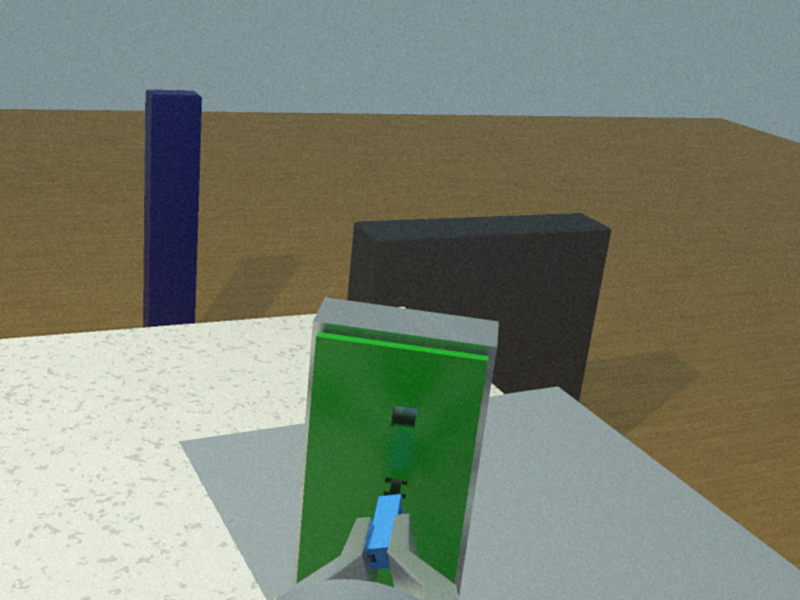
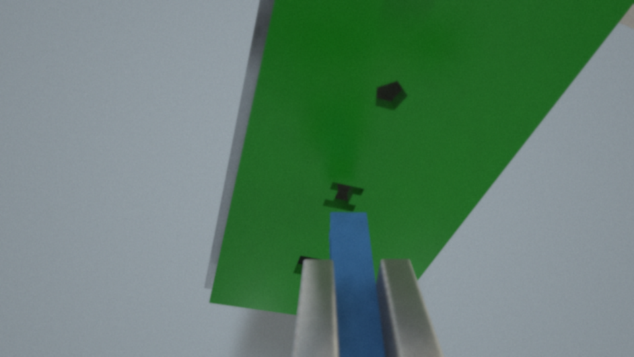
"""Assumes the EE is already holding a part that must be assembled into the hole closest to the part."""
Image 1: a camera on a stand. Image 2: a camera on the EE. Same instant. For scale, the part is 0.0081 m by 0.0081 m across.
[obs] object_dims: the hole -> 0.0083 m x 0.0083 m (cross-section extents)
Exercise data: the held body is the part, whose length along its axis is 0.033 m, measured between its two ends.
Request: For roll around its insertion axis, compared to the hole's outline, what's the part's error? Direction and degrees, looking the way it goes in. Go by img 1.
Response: Counterclockwise 15.9°
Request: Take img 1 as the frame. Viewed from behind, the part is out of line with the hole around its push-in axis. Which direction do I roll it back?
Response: Clockwise
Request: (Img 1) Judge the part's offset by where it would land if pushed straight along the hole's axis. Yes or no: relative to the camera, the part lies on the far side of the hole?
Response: Yes
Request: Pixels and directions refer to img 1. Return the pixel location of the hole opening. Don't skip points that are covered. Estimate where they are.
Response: (395, 488)
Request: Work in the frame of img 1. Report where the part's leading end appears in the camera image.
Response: (391, 505)
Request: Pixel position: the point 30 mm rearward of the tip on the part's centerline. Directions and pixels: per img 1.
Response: (382, 552)
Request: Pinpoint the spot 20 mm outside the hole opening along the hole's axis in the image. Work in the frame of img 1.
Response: (388, 518)
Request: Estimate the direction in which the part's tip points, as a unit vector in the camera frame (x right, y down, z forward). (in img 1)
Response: [0.10, -0.33, 0.94]
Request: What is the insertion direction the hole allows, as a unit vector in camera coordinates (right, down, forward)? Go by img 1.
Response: [0.11, -0.35, 0.93]
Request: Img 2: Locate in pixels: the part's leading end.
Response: (347, 224)
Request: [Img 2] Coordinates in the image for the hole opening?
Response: (343, 197)
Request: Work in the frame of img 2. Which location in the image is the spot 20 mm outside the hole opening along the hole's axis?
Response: (349, 261)
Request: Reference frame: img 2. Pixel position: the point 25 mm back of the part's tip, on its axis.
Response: (355, 326)
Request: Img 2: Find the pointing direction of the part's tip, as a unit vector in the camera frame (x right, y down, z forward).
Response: [0.00, -0.66, 0.75]
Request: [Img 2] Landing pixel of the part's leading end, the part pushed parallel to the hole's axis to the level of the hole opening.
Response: (344, 195)
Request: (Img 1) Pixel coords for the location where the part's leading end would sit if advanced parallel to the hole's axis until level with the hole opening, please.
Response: (395, 490)
